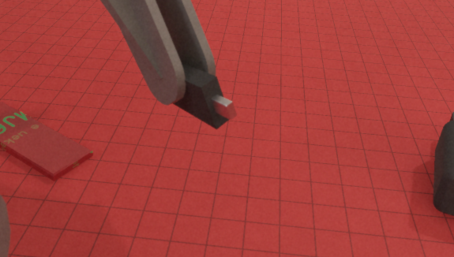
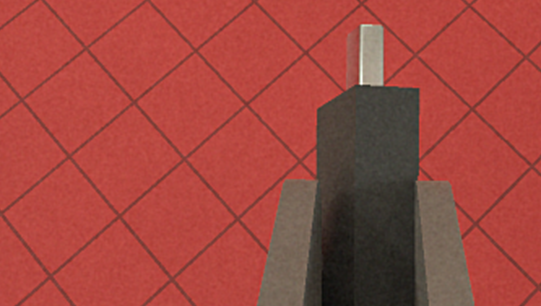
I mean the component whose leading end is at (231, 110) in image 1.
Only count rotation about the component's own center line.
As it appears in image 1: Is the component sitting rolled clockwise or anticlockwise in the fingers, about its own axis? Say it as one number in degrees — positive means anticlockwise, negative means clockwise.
16

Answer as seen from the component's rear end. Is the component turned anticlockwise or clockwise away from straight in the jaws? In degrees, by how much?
clockwise, 16 degrees
